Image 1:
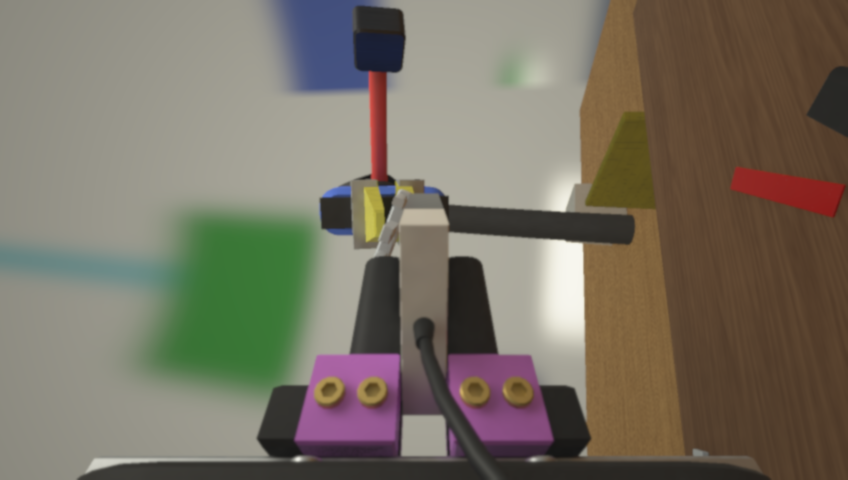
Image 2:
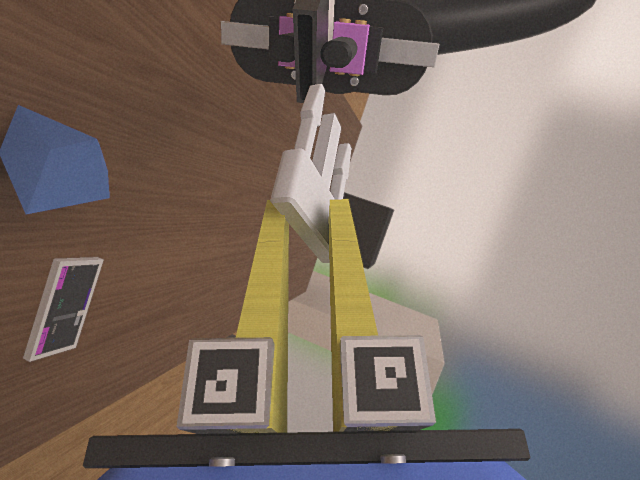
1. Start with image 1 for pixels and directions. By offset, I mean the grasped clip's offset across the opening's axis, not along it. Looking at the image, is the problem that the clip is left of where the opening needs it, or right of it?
It's left of it.
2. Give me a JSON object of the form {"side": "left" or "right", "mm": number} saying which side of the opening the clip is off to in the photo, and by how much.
{"side": "left", "mm": 15}
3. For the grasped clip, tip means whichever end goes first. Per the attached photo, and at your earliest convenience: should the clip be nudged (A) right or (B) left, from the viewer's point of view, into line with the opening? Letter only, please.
A
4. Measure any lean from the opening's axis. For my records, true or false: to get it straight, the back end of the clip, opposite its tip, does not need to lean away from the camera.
True
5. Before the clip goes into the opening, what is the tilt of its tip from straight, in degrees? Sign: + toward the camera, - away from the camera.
+7°
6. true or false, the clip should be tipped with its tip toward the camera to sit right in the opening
false
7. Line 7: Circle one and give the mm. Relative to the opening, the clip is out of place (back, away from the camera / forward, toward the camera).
Back, away from the camera, 4 mm
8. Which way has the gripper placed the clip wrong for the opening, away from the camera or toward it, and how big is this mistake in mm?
Away from the camera, 4 mm.
